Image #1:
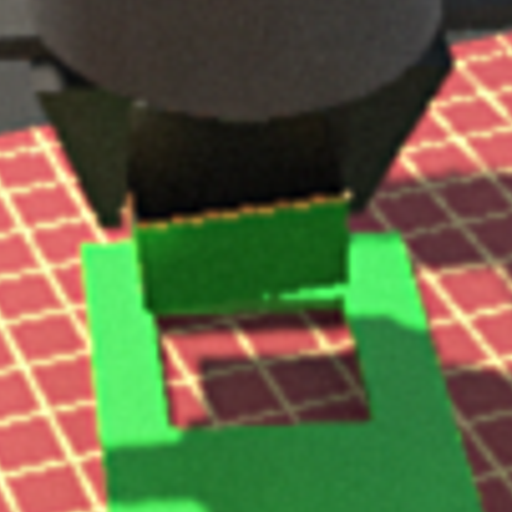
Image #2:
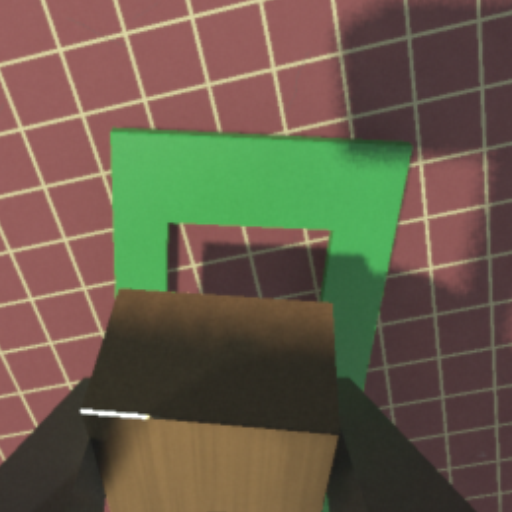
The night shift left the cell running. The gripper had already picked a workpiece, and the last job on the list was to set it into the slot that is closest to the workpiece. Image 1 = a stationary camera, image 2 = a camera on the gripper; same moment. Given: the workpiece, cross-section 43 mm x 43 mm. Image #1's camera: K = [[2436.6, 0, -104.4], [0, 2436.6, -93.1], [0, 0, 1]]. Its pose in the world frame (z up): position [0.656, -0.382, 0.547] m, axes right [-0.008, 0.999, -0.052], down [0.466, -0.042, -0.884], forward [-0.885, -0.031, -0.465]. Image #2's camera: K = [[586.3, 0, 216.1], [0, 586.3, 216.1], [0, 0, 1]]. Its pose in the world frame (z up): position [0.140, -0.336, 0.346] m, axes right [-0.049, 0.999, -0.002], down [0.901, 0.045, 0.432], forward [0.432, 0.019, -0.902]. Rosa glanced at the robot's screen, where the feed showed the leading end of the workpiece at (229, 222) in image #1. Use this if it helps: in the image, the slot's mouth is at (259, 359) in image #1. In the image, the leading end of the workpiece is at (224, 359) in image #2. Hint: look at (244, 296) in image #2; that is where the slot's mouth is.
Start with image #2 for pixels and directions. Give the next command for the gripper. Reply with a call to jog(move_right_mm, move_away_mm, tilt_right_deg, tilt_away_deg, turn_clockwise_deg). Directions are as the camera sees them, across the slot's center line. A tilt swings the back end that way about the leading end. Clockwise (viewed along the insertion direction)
jog(5.7, 5.5, 7, -14, 3)
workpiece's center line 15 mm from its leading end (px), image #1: (226, 176)
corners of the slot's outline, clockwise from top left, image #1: (150, 302), (344, 295), (376, 421), (167, 429)
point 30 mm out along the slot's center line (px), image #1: (261, 247)
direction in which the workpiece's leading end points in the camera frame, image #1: [0.14, 0.73, 0.67]
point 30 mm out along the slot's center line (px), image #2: (250, 367)
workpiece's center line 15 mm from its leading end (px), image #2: (217, 420)
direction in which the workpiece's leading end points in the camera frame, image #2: [0.10, -0.64, 0.76]
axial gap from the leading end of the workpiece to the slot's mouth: 33.4 mm
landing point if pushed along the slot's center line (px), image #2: (223, 280)
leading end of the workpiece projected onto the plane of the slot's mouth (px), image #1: (227, 346)
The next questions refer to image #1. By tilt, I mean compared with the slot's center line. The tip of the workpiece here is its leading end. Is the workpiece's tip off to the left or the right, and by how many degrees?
The right, 3°
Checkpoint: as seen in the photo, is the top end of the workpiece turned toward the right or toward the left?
left
